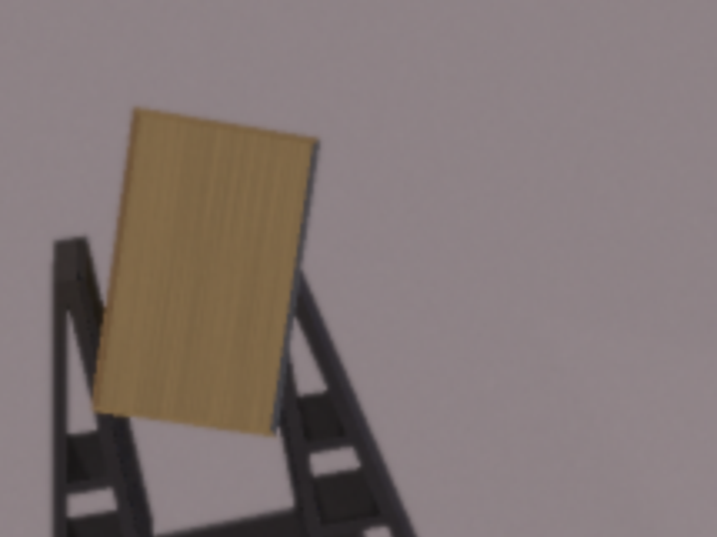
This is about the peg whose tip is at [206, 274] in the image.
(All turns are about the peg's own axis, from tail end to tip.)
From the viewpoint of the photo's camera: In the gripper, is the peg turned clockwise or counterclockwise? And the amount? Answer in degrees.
Clockwise, 19 deg
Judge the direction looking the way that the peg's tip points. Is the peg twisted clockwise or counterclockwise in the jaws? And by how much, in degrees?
Counterclockwise, 19 deg
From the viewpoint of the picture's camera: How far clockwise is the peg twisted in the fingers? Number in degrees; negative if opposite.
19
